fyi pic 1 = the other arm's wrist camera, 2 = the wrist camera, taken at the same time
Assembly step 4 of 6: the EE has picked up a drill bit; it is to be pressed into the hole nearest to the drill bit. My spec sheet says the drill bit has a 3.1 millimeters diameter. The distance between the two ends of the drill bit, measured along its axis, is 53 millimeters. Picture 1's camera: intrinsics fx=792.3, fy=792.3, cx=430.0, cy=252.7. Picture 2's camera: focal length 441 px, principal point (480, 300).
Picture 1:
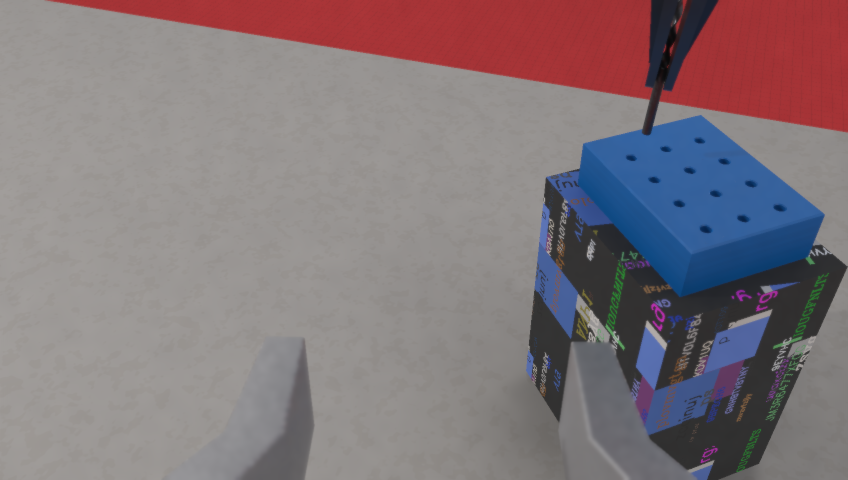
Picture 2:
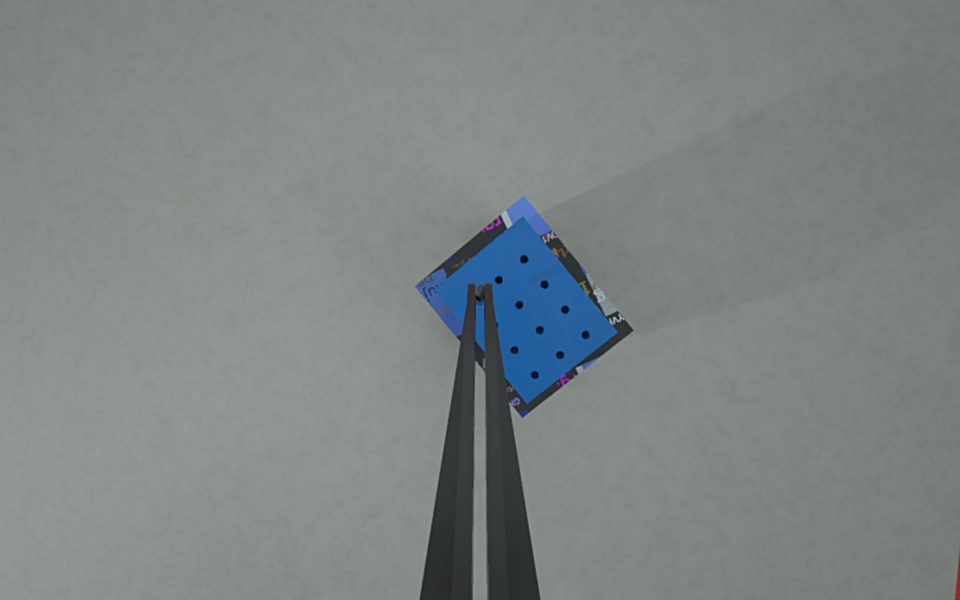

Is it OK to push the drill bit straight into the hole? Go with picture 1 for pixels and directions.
Not yet. Tilt the drill bit's rear end 3 degrees to the left and 7 degrees nearer to the camera, pivoting on its leading end. Shift the drill bit 0.32 cm to the left. Then guide it straight in.
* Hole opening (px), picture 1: (631, 157)
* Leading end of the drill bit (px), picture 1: (646, 133)
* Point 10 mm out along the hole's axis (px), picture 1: (636, 132)
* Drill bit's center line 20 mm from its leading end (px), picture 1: (660, 77)
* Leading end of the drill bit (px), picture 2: (479, 301)
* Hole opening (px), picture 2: (473, 300)
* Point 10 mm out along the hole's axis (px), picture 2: (472, 301)
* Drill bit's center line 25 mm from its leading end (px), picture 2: (479, 296)
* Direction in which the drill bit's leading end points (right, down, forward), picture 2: [0.00, 0.07, 1.00]
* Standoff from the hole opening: 1.02 cm
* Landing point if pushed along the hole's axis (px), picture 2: (481, 300)
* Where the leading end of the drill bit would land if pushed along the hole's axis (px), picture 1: (641, 158)
